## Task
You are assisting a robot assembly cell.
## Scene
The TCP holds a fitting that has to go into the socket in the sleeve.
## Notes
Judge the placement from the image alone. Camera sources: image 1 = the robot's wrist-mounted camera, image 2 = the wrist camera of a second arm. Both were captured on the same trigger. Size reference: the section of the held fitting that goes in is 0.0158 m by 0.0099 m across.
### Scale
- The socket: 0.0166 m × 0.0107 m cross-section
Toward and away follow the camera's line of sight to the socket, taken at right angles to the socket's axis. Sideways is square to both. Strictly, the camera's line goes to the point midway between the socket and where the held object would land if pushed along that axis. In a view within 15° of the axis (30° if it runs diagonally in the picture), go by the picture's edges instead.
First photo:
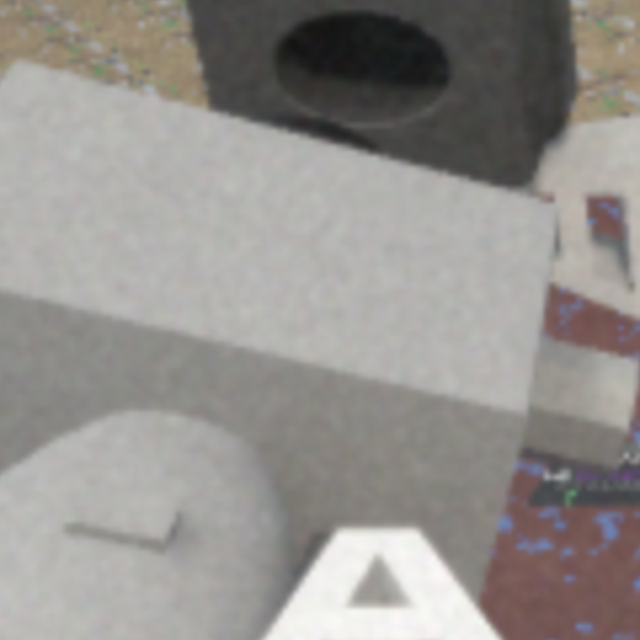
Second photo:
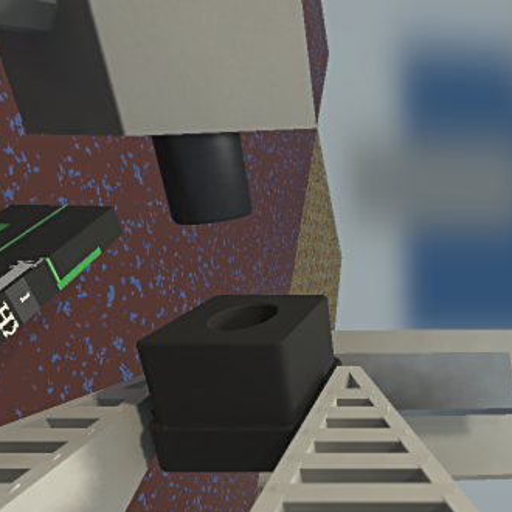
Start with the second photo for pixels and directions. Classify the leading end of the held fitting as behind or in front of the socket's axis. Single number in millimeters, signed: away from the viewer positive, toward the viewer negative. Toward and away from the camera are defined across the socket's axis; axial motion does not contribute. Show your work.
The second photo: tip at (215, 216), socket at (244, 315)
The first photo: tip at (313, 168), socket at (361, 70)
Let g be the gap along the axis, d the offset away from the second photo's camera, and s the offset to the right in the second photo
s ≈ -1.8 mm
In the second photo it looks 17.5 mm out along the axis: 0.96 g + 0.27 d = 17.5
In the first photo it looks 9.3 mm out along the axis: 0.42 g + 0.81 d - 0.42 s = 9.3
Solving: g = 17.9 mm, d = 1.3 mm
=> +1.3

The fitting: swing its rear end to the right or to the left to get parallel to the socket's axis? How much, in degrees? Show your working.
Tip at (215, 216)
20 mm back along its center line: (187, 85)
If it were straight, that would be at (191, 86)
The difference has a component of 3.1 px to the left
At about 7.06 px/mm, that's 3.1 / 7.06 = 0.4 mm
Its rear end leans asin(0.4 / 20) = 1° that way, so its tip points to the right
=> 1° right

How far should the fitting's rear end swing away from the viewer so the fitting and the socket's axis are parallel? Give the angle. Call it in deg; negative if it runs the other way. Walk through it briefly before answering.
If it were straight, the fitting would be seen about 84° from end-on
It's seen about 81° from end-on
Its rear end leans 84 - 81 = 3° toward the viewer, so its tip points away from the viewer
=> +3

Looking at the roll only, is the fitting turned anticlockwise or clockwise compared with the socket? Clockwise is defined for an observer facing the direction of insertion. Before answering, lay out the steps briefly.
Across its tip, its midline runs from (194, 215) to (237, 218)
Matched to the socket, that would run from (188, 216) to (242, 217)
So it's rolled about 19° clockwise
=> Clockwise
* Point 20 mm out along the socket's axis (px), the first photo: (309, 154)
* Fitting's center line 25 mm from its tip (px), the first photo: (251, 301)
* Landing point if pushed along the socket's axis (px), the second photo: (233, 314)
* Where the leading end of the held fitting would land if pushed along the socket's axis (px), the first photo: (358, 93)

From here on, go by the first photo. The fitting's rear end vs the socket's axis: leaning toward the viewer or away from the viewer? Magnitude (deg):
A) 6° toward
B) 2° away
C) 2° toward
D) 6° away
C

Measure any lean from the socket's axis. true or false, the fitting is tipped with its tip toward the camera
false
